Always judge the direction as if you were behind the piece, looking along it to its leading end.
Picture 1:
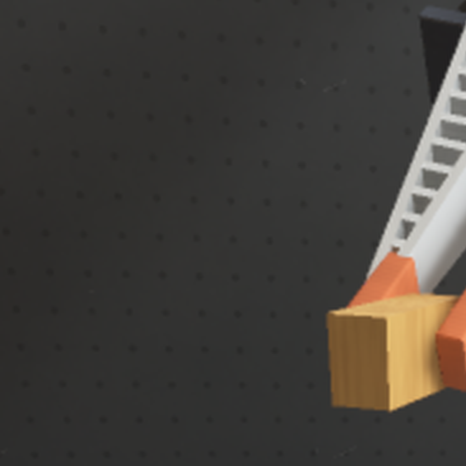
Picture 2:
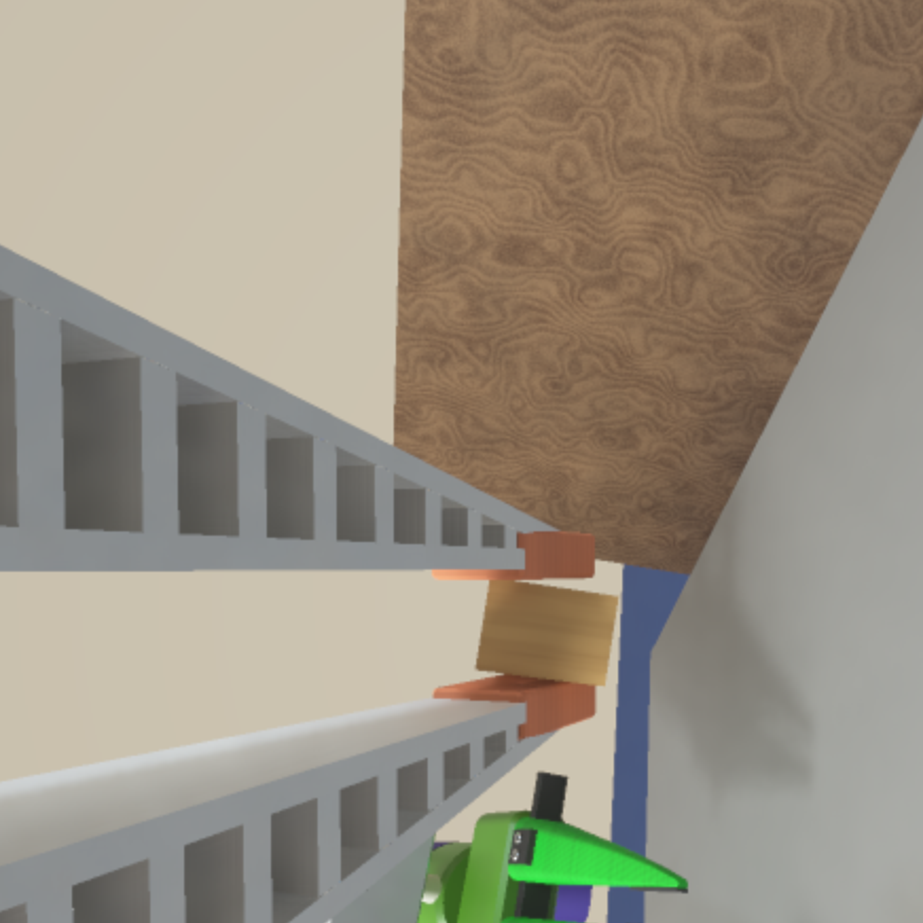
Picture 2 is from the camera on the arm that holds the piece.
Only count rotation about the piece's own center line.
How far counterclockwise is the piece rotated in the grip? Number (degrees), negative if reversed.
-9
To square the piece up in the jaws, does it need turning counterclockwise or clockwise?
Counterclockwise
